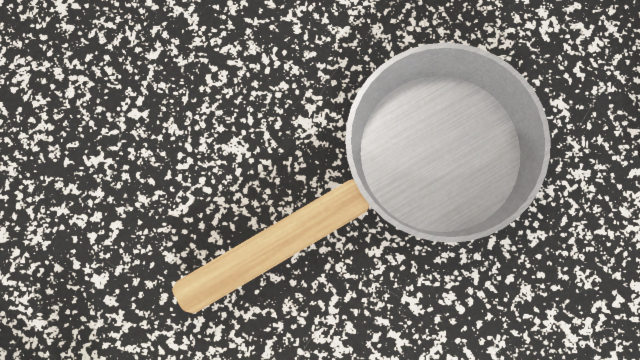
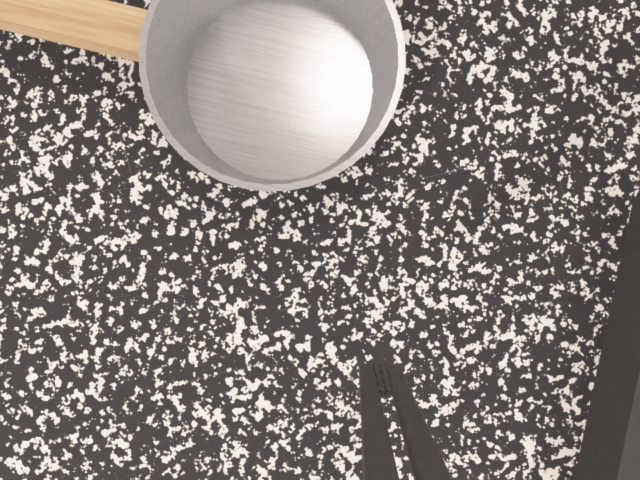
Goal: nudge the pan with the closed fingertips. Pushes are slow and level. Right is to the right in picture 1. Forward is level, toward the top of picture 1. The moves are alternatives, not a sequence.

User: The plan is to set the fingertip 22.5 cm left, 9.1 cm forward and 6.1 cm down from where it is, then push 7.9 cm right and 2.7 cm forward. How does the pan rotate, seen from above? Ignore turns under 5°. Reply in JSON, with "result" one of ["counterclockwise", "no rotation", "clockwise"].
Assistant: {"result": "clockwise"}

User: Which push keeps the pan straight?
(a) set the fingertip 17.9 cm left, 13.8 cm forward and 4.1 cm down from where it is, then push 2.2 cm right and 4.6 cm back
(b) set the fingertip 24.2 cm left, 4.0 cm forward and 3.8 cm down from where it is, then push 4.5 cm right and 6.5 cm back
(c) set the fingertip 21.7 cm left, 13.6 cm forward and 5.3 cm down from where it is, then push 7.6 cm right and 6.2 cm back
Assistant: (a)

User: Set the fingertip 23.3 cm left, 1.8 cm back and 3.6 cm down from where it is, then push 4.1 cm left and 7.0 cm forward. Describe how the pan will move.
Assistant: It slides, and turns clockwise by about 30° (seen from above).

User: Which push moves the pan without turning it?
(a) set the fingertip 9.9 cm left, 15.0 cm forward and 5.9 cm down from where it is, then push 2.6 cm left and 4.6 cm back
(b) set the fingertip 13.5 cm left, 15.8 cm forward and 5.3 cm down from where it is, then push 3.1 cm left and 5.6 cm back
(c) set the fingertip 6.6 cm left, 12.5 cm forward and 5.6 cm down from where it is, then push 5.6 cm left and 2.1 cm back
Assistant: (a)

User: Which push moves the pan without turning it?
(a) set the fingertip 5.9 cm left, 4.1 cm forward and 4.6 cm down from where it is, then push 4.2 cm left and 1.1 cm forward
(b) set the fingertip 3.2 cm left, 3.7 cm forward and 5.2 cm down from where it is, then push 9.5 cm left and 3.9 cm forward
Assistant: (a)

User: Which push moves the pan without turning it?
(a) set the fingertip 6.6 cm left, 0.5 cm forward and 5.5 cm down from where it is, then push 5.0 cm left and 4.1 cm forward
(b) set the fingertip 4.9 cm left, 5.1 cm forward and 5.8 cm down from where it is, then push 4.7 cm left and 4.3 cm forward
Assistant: (a)
